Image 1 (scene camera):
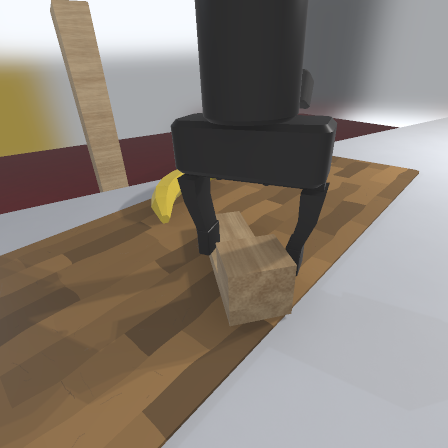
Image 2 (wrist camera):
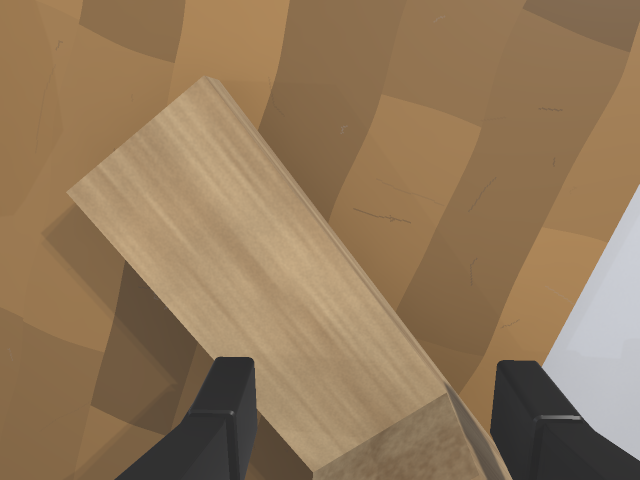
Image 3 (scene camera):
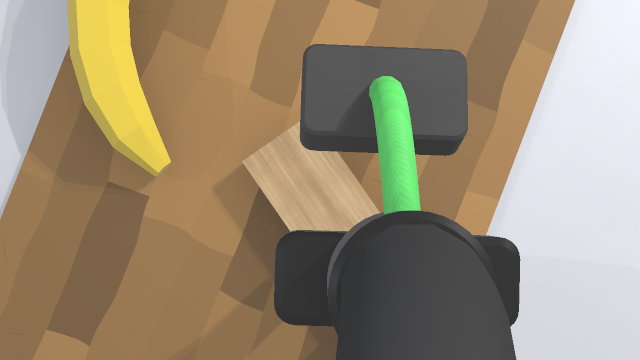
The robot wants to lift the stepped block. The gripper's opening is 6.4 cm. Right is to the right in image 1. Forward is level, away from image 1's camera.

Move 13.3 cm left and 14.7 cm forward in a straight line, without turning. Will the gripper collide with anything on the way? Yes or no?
Yes
